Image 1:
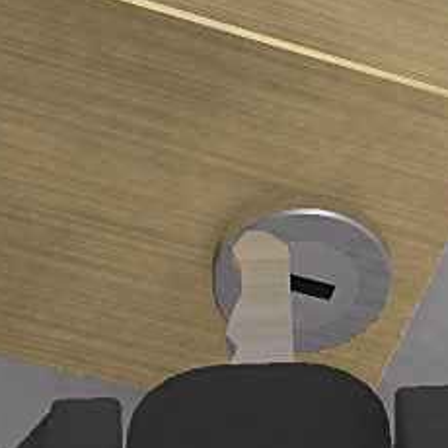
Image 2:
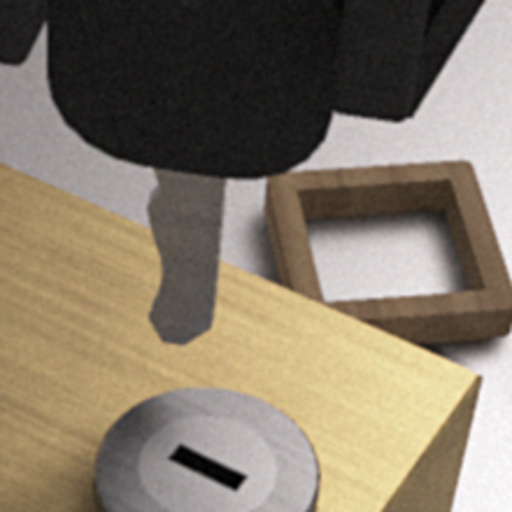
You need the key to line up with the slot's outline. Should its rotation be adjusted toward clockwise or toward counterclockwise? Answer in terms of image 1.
It should be adjusted toward clockwise.
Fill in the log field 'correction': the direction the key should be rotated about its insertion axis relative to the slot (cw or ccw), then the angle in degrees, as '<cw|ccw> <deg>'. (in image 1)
cw 20
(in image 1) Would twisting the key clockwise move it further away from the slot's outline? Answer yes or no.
No
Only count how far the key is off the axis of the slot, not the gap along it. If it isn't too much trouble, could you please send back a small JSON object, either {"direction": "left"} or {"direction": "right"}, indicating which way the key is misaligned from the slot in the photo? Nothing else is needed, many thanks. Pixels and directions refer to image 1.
{"direction": "left"}
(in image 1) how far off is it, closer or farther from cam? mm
closer, 11.3 mm
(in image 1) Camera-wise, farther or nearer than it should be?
Nearer
